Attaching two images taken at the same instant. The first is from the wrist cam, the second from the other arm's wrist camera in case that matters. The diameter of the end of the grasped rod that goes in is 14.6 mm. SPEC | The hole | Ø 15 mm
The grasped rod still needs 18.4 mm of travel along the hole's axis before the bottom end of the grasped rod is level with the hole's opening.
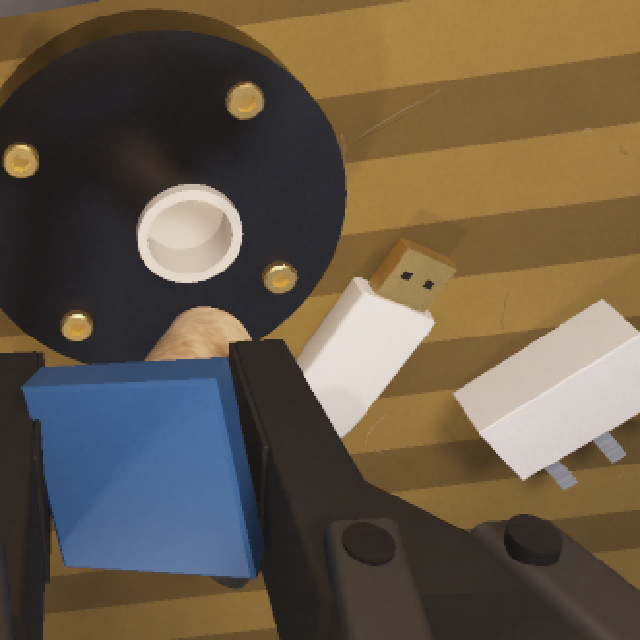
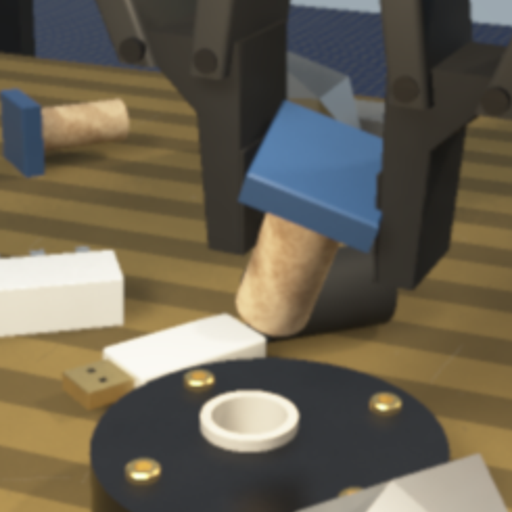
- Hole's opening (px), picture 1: (190, 237)
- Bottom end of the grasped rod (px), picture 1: (209, 349)
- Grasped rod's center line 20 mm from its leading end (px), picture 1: (176, 406)
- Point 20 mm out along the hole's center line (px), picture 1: (208, 300)
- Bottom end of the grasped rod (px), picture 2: (272, 307)
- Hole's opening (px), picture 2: (249, 414)
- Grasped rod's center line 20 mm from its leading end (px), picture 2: (300, 236)
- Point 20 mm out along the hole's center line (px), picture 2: (250, 321)
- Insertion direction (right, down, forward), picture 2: [-0.03, 0.94, 0.34]
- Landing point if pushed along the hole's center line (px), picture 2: (270, 390)
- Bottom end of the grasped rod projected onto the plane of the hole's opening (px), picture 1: (192, 288)
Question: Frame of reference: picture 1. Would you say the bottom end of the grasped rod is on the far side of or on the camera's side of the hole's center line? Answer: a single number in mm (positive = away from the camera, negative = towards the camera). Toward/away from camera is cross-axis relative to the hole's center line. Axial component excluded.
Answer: 10.4
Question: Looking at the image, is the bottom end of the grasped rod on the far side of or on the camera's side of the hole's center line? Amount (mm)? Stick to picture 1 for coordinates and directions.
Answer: 10.4 mm to the far side
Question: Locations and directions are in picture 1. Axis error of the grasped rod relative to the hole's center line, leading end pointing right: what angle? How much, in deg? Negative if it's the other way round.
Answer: 18
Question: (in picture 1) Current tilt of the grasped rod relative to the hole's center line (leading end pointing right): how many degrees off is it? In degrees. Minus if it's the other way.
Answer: 18
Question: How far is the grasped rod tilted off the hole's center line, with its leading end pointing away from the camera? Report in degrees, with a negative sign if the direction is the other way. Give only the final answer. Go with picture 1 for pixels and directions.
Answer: 19
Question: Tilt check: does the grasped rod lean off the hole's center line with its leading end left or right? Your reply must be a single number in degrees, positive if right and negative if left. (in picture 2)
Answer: -14
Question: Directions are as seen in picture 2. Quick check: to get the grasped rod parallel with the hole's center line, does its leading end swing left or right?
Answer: Right
